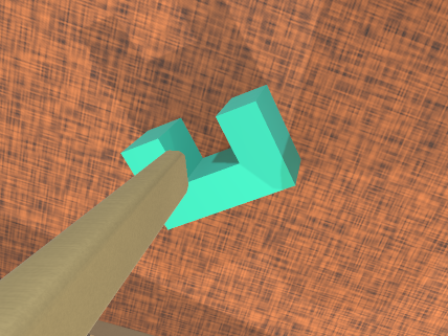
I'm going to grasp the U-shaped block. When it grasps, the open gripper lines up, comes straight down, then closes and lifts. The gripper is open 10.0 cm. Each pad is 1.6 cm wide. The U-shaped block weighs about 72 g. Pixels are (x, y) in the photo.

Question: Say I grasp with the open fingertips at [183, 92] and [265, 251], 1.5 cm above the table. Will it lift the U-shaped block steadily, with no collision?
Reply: Yes
